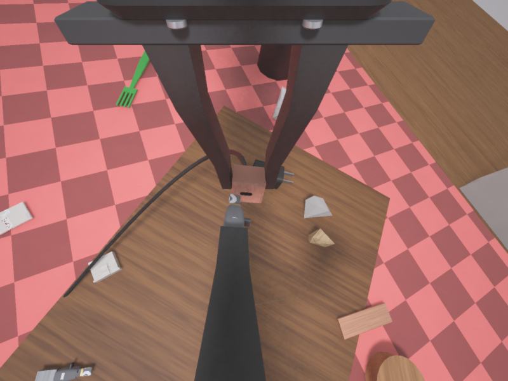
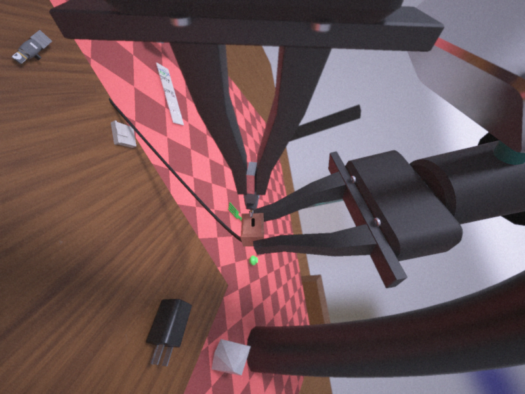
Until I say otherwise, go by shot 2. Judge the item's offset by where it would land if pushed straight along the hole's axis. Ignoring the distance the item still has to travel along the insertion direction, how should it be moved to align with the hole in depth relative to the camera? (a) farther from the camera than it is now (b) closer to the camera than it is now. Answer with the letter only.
b

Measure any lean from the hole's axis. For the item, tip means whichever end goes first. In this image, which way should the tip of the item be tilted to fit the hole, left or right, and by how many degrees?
Right, 4 degrees

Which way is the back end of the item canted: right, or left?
It's canted right.

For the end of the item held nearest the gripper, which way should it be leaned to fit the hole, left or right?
left
